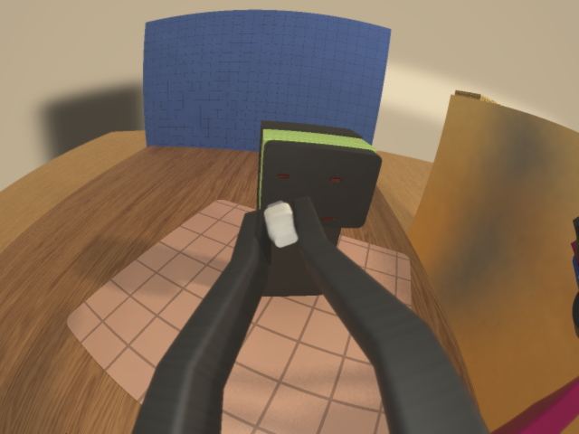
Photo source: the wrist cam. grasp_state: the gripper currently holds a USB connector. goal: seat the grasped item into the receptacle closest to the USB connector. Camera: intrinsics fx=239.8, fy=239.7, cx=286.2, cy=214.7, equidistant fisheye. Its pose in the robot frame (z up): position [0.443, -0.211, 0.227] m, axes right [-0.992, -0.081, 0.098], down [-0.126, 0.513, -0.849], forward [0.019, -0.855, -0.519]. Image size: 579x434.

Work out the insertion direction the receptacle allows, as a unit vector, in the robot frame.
[0.18, -0.98, 0.00]

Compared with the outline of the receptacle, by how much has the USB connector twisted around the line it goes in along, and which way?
Anticlockwise, 22°.

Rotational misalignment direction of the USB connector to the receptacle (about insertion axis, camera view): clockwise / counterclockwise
counterclockwise

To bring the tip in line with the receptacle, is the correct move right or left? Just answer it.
Right

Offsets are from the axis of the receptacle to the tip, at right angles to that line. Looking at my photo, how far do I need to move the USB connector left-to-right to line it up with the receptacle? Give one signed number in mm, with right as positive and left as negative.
+7 mm

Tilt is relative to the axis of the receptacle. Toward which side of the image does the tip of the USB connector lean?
Left

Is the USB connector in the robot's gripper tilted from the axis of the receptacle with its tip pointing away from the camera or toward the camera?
Away

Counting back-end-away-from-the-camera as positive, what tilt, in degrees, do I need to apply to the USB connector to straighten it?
3 degrees

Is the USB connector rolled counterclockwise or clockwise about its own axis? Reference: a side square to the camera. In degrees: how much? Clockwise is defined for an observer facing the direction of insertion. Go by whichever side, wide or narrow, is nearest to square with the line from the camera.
2 degrees counterclockwise

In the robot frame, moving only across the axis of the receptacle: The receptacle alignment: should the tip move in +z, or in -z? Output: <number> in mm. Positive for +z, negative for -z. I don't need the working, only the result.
1

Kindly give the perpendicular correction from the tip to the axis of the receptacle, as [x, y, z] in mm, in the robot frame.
[-7.1, -1.3, 0.9]
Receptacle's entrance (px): [283, 176]
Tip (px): [275, 204]
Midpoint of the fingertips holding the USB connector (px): [280, 219]
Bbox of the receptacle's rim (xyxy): [276, 174, 290, 178]
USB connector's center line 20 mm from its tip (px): [281, 225]
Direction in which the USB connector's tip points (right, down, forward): [-0.18, -0.47, 0.86]
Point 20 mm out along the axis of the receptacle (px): [286, 190]
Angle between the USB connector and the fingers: 9 degrees
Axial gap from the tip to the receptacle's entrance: 35 mm
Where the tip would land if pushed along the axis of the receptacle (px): [271, 177]
